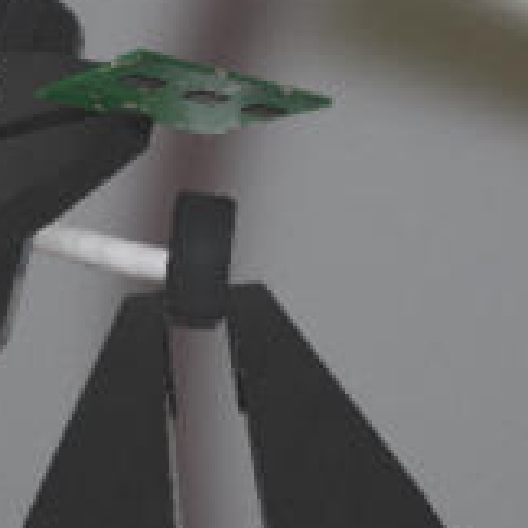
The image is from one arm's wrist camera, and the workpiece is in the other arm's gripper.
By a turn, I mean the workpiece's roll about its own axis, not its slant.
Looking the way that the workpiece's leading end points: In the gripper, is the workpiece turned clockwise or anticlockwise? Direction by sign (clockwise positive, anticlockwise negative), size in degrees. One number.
9
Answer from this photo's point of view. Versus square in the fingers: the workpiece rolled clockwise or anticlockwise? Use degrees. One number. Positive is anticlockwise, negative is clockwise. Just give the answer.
9
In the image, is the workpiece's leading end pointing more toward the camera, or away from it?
Toward
